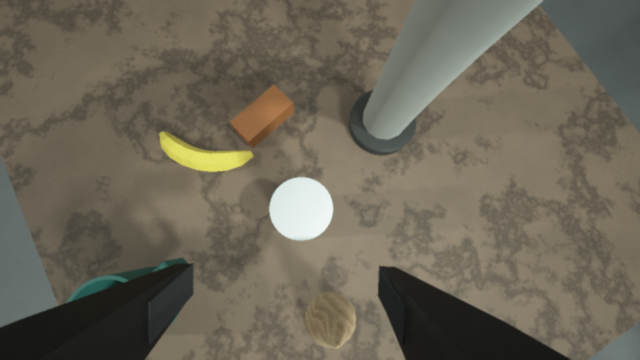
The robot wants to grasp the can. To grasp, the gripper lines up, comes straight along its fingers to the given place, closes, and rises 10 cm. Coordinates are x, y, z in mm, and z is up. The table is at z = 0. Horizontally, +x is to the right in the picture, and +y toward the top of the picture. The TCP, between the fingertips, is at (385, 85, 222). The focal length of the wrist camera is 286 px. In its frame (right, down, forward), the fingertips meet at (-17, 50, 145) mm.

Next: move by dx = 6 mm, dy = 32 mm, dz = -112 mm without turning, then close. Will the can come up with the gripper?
Yes.

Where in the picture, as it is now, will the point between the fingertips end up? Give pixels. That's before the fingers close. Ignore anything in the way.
(303, 224)

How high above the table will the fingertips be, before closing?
110 mm

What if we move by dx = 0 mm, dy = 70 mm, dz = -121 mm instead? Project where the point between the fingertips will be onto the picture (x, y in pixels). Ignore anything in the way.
(297, 185)

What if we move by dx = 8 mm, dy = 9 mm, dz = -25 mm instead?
(303, 258)

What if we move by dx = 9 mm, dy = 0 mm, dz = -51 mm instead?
(305, 268)

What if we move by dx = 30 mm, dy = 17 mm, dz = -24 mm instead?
(339, 243)

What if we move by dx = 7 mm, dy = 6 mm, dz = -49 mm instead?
(303, 258)

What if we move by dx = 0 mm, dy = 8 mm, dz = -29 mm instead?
(290, 258)

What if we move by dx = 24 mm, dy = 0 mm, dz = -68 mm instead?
(325, 265)

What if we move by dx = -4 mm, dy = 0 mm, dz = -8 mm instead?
(281, 277)
